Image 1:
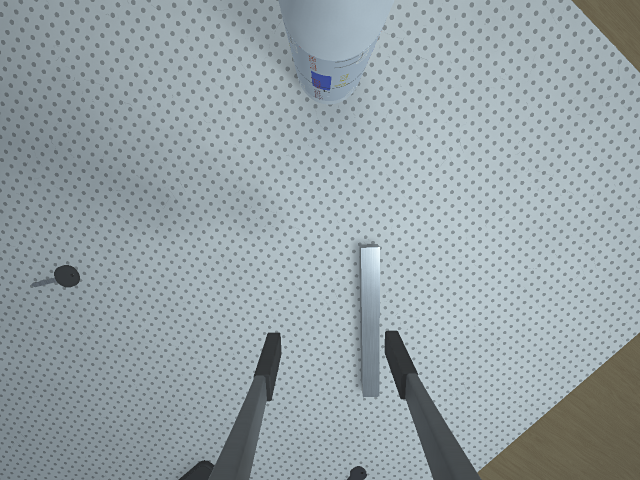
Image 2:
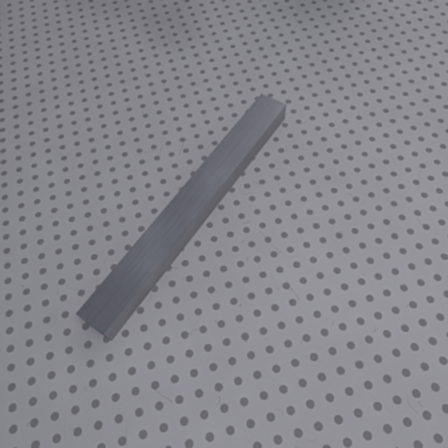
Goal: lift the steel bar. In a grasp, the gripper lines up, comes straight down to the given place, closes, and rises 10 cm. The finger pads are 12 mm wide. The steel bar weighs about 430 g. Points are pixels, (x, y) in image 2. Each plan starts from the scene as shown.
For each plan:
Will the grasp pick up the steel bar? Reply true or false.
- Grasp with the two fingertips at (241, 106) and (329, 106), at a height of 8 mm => false
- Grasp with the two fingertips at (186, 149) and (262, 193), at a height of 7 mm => true
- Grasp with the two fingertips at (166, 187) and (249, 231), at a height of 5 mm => true
